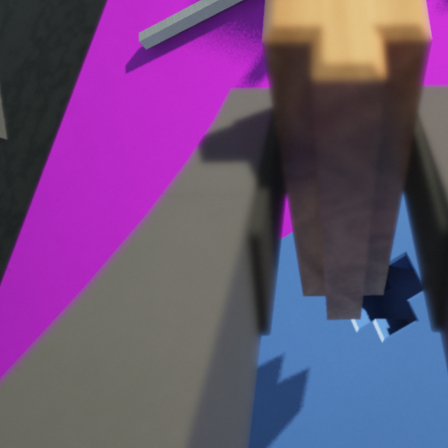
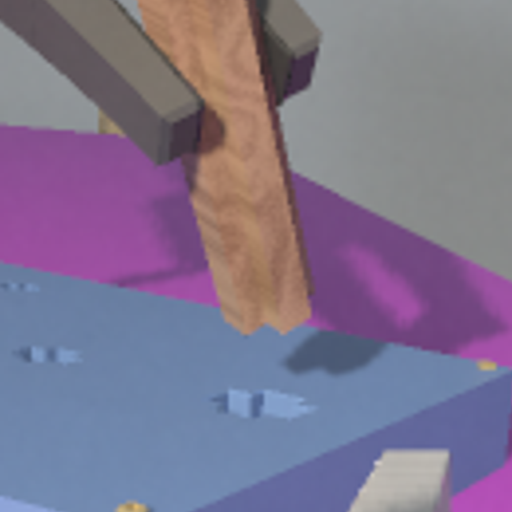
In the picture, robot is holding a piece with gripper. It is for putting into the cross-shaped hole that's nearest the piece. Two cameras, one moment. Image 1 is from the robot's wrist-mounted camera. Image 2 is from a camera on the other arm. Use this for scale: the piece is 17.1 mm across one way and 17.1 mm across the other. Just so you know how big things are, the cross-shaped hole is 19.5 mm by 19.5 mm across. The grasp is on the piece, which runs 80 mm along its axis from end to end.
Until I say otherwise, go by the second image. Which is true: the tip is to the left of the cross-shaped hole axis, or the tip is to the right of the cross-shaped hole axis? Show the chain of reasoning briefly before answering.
Tip at (271, 310), cross-shaped hole at (258, 403)
Gap along the axis ≈ 19.2 mm
Pushed straight in, it lands at (264, 405)
Its miss has a component of 6.7 px to the right
Scale that way ≈ 5.11 px/mm
Offset = 6.7 / 5.11 = 1.3 mm
Final answer: Right

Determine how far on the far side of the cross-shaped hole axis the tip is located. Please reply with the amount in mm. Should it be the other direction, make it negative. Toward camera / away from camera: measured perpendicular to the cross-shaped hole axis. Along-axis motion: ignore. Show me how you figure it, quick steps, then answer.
The second image: tip at (271, 310), cross-shaped hole at (258, 403)
The first image: tip at (342, 281), cross-shaped hole at (381, 291)
Let g be the gap along the axis, d the offset away from the second image's camera, and s the offset to the right in the second image
s ≈ 1.3 mm
In the second image it looks 18.3 mm out along the axis: 0.97 g + 0.26 d = 18.3
In the first image it looks -1.3 mm across the axis (down is positive): 0.9 d - 0.44 s = -1.3
Solving: g = 19.1 mm, d = -0.8 mm
Final answer: -0.8

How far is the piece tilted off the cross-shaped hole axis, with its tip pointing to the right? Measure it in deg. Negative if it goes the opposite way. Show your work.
Tip at (271, 310)
50 mm back along its center line: (217, 85)
If it were straight, that would be at (289, 45)
The difference has a component of 66.1 px to the left
At about 5.8 px/mm, that's 66.1 / 5.8 = 11.4 mm
Its rear end leans asin(11.4 / 50) = 13° that way, so its tip points to the right
Final answer: 13

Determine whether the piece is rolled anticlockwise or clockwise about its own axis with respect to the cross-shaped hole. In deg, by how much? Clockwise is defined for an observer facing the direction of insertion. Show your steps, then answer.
Across its tip, its midline runs from (241, 329) to (300, 292)
Matched to the cross-shaped hole, that would run from (252, 334) to (289, 287)
So it's rolled about 22° clockwise
Final answer: 22° clockwise

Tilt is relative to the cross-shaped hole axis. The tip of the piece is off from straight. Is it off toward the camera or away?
away
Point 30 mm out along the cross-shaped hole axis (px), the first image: (321, 285)
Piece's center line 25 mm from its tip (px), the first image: (343, 233)
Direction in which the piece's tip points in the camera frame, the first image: [0.00, 0.57, 0.82]
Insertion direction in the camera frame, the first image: [0.47, 0.29, 0.84]
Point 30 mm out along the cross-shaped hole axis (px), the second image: (268, 254)
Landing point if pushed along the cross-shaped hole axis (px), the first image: (378, 285)
